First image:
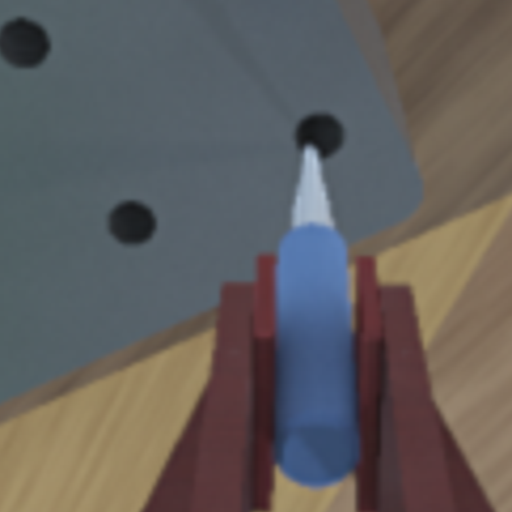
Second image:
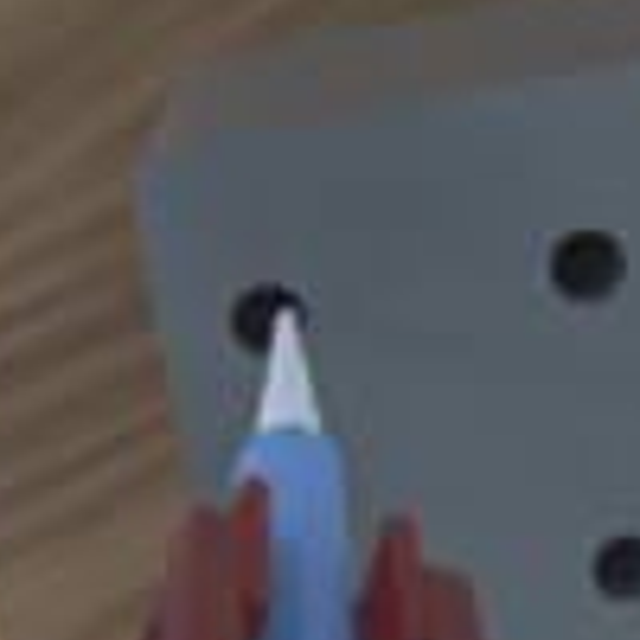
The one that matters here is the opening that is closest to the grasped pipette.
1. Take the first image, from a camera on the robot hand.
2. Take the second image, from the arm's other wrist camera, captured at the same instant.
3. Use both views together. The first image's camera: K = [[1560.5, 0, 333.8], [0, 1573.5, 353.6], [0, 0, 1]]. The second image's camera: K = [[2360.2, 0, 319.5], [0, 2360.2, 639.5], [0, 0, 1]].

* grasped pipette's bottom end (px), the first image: (310, 150)
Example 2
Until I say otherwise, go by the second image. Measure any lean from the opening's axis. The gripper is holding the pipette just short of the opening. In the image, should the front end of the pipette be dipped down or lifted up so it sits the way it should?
down
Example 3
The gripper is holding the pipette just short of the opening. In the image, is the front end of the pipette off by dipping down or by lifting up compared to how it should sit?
up
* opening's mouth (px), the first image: (319, 135)
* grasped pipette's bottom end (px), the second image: (286, 317)
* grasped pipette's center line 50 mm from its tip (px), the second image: (291, 511)
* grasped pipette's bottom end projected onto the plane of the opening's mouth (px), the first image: (309, 144)
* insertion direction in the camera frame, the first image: [-0.07, -0.52, 0.85]
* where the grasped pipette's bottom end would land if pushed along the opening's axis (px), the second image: (286, 312)
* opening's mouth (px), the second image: (268, 321)
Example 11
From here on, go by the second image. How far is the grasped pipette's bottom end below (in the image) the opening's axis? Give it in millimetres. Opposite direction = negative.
-1.0
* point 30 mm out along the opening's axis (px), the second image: (260, 399)
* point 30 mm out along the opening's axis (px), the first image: (332, 222)
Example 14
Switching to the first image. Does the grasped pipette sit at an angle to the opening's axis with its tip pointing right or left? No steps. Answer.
right
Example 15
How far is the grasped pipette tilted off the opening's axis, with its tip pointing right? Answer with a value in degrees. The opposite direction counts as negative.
2
